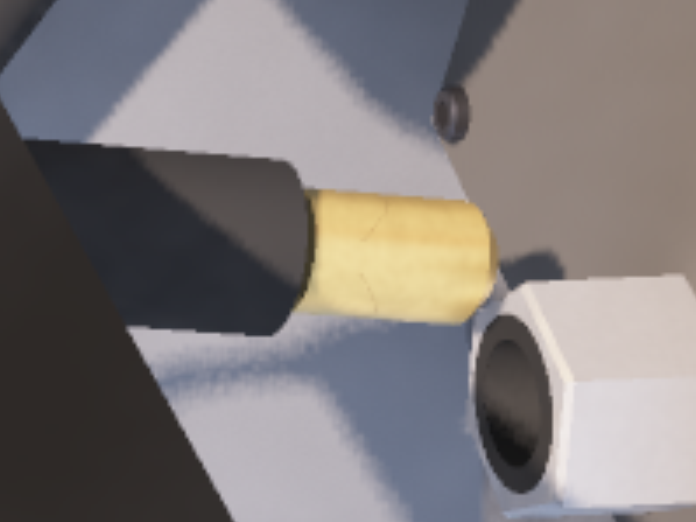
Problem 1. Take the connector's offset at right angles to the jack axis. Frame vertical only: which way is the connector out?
Toward the top
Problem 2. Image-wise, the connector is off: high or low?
High
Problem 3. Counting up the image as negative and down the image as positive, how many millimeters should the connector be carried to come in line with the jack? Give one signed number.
+9.4 mm
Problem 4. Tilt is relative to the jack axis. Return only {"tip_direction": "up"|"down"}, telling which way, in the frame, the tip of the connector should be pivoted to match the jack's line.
{"tip_direction": "up"}
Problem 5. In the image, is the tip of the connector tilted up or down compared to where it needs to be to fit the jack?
down
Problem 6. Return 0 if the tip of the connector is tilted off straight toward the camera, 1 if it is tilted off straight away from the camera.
1
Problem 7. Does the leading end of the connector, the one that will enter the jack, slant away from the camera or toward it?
away
